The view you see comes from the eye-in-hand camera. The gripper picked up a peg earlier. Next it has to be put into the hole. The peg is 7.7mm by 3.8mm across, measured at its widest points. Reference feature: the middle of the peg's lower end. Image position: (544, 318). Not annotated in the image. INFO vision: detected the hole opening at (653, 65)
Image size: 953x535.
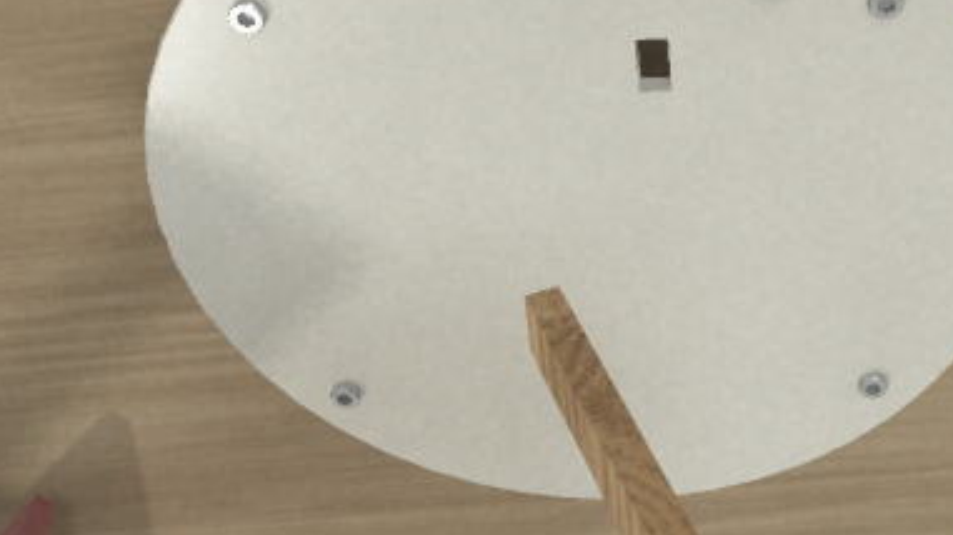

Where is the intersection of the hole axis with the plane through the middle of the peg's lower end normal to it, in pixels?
(633, 250)
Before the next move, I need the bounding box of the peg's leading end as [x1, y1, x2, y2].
[524, 285, 563, 351]
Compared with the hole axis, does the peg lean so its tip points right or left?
left
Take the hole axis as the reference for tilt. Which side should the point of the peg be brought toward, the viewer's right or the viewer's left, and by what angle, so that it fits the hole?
The viewer's right, 25°
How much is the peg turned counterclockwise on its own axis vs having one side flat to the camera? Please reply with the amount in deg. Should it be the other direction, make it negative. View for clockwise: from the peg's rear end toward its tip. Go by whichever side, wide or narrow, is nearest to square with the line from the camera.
-16
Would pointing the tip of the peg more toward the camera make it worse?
No
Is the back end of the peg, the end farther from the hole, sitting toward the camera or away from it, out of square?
Toward the camera
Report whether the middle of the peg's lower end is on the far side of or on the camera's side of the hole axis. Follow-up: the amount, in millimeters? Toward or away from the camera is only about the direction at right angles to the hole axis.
far side, 11 mm
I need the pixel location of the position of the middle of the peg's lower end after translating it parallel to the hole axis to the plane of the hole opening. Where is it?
(579, 127)
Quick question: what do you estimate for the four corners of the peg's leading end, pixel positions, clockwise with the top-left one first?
(524, 296), (558, 285), (563, 340), (530, 351)
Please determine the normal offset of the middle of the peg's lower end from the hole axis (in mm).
14 mm
